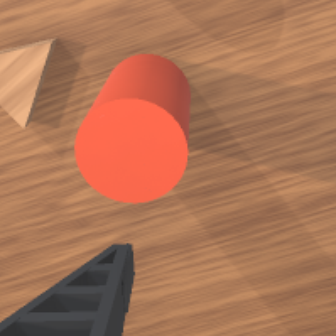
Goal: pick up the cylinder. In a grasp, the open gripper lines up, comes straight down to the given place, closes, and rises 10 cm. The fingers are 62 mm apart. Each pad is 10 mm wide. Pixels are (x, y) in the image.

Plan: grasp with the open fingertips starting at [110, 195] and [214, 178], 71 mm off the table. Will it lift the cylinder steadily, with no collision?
No.
